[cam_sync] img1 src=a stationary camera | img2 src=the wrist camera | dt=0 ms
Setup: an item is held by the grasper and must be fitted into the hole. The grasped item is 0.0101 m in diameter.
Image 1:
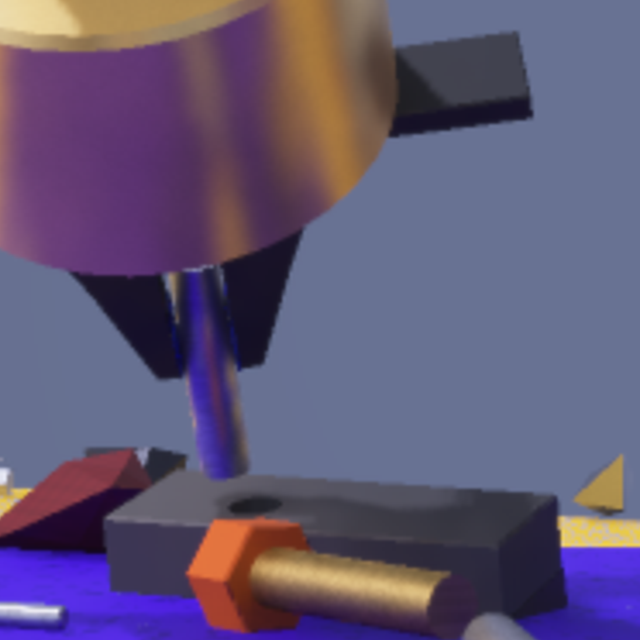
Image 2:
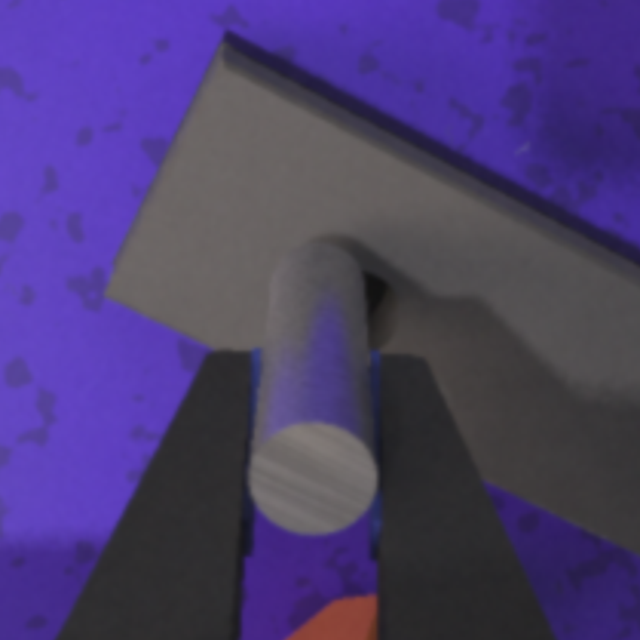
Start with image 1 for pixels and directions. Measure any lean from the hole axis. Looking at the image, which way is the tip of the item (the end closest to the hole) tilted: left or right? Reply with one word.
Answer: right
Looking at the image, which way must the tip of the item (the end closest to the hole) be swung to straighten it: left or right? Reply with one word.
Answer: left
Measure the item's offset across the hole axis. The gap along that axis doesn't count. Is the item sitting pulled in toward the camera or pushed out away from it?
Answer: Pushed out away from the camera, 5 mm.
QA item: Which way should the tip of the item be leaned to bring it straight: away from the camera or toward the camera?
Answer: The tip should be leaned 5° toward the camera.
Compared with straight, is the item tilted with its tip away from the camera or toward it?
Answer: It's tilted with its tip away from the camera.
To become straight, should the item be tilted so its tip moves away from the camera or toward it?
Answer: It should be tilted so its tip moves toward the camera.
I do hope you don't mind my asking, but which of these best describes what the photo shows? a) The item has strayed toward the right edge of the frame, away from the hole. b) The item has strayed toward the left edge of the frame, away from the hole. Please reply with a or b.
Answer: b
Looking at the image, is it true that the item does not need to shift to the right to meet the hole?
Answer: No
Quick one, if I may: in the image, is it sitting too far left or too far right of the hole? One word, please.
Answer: left
